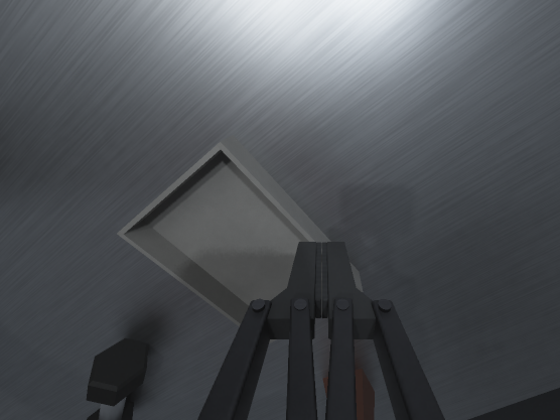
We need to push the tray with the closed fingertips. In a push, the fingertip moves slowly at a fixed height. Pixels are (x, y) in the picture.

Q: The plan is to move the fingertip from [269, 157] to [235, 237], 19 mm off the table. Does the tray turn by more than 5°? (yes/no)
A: yes
